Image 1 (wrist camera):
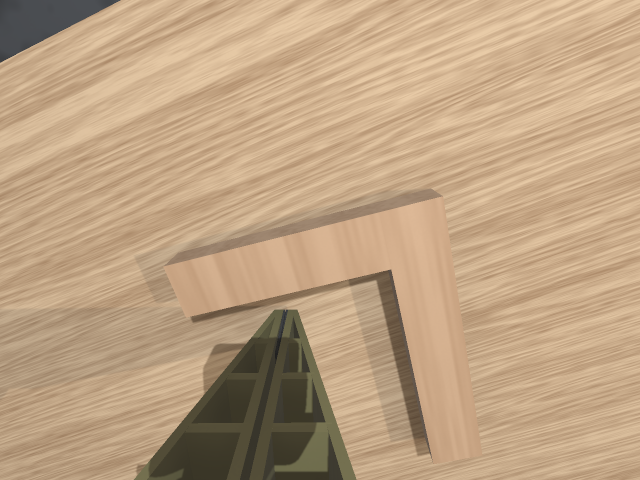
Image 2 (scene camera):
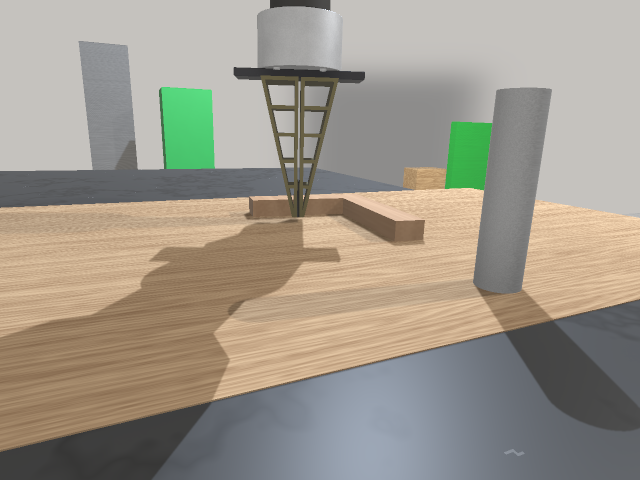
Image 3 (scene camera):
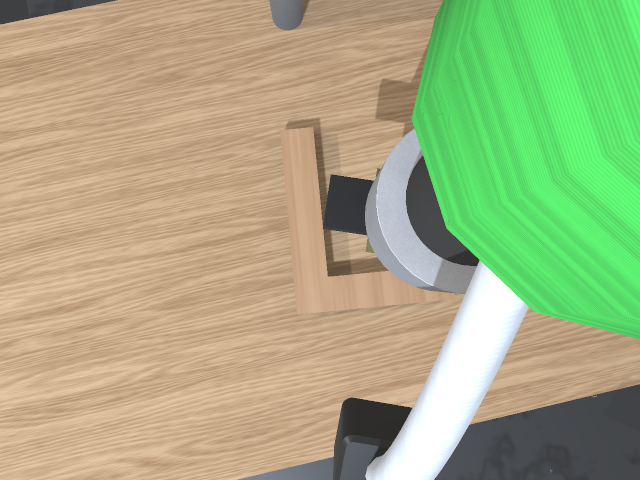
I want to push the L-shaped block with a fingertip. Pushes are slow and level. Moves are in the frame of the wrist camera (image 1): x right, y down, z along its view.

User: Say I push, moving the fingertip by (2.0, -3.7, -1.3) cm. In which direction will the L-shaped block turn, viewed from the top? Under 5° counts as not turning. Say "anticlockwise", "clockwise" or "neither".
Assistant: clockwise
